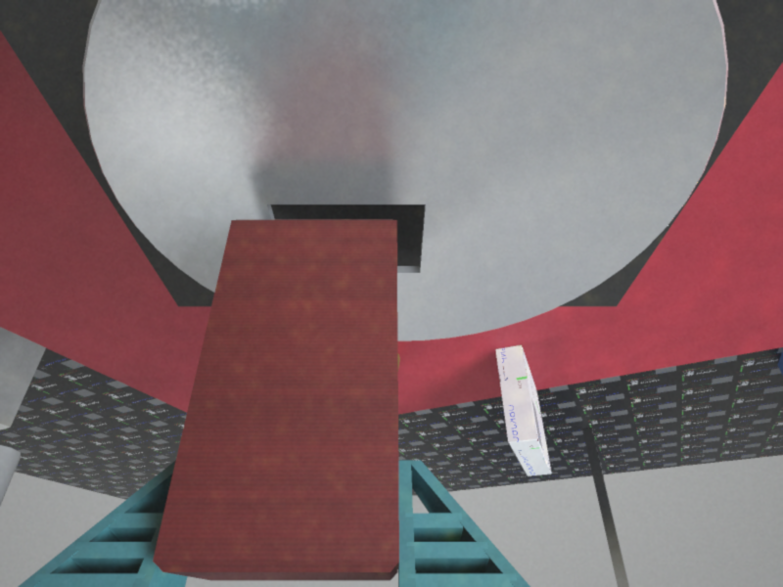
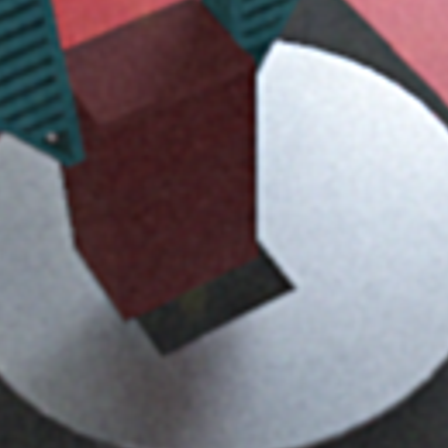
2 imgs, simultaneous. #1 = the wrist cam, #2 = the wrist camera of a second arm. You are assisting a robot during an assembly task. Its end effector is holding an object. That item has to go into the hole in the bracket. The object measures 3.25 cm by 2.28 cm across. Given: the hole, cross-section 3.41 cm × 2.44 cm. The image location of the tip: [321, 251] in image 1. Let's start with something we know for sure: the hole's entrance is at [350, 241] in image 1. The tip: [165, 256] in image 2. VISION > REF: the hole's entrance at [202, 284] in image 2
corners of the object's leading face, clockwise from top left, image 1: [240, 219], [390, 219], [390, 277], [262, 277]
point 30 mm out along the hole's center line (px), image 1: [343, 355]
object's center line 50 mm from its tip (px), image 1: [297, 496]
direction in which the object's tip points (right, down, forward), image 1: [0.00, -0.84, 0.54]
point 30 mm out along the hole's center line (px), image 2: [195, 195]
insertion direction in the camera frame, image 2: [0.01, 0.44, 0.90]
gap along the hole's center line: 8 mm
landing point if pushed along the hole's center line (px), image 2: [167, 277]
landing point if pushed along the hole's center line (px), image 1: [324, 224]
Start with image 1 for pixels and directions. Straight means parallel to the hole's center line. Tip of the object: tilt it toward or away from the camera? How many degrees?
Away, 2°
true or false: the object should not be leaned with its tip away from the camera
false
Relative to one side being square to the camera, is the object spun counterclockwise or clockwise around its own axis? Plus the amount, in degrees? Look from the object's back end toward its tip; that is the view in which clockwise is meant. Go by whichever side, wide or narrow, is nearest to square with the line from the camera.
counterclockwise, 10°
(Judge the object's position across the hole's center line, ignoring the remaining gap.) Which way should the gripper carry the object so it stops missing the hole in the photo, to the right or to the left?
It should carry it to the right.
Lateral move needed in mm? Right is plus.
6 mm
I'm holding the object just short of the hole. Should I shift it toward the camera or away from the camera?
I should shift it away from the camera.
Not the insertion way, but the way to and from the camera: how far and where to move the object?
5 mm farther from the camera
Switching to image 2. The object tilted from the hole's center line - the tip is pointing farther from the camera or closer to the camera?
farther
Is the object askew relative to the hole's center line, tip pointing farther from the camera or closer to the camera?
farther
